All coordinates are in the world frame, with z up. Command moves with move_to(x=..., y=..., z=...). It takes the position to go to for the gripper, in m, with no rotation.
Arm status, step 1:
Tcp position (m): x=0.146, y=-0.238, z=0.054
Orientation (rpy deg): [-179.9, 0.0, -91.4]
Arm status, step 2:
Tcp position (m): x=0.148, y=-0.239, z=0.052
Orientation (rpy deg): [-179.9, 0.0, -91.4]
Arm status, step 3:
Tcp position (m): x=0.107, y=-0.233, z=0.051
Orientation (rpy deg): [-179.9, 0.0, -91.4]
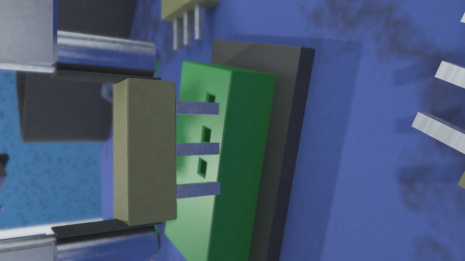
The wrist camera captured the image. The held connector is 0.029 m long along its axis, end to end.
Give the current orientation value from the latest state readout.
[-179.9, 0.0, -91.4]

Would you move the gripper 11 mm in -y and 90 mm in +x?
move_to(x=0.197, y=-0.244, z=0.051)

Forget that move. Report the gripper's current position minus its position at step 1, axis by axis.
x=-0.039, y=0.005, z=-0.003

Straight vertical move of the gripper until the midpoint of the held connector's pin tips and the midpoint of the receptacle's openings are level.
move_to(x=0.107, y=-0.233, z=0.044)
